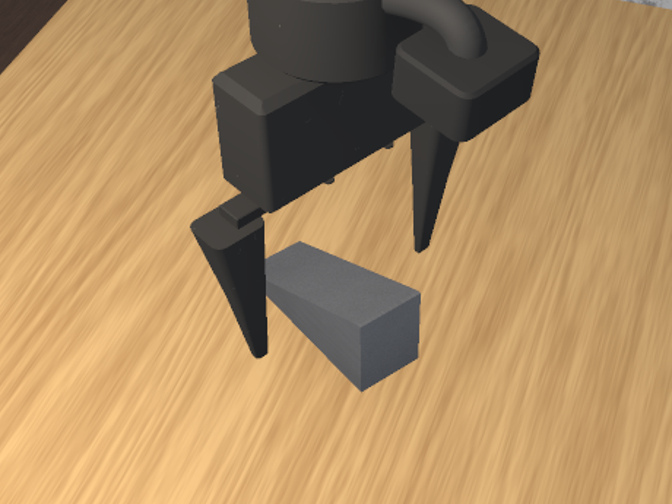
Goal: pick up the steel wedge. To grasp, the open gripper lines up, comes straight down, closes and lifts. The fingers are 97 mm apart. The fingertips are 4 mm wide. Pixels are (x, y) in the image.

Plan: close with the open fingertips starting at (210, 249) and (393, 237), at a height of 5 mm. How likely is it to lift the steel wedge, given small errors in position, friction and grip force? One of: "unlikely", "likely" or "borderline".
unlikely
